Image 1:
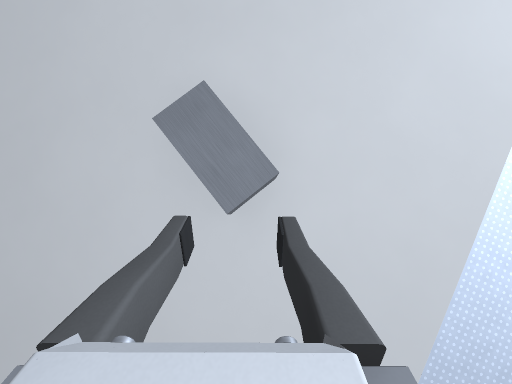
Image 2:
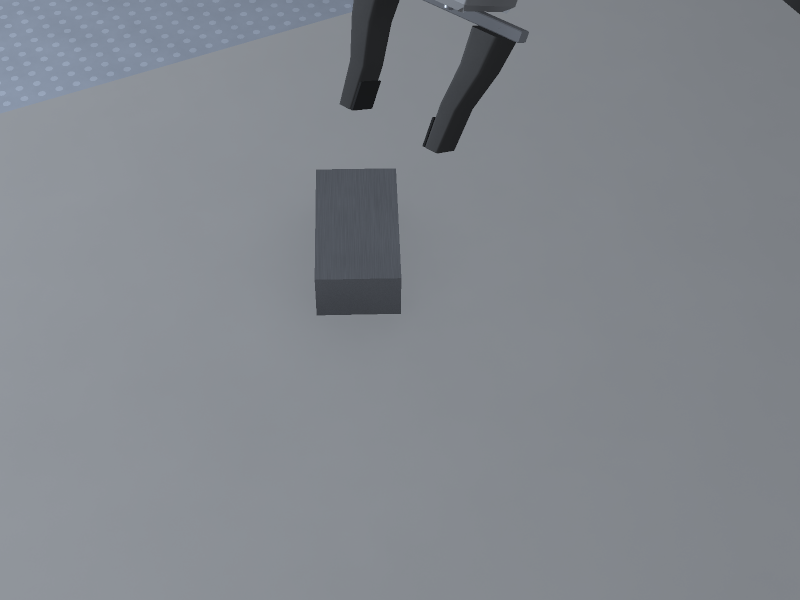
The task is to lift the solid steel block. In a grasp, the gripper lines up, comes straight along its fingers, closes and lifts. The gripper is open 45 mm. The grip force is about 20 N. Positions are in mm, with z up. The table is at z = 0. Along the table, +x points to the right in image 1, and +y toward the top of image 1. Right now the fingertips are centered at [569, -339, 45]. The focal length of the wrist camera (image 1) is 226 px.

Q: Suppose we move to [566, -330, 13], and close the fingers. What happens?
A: It slips out as the fingers close.

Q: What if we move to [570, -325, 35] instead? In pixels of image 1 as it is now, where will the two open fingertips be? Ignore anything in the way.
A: [199, 206] and [276, 206]

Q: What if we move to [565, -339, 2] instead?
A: [202, 226] and [264, 227]
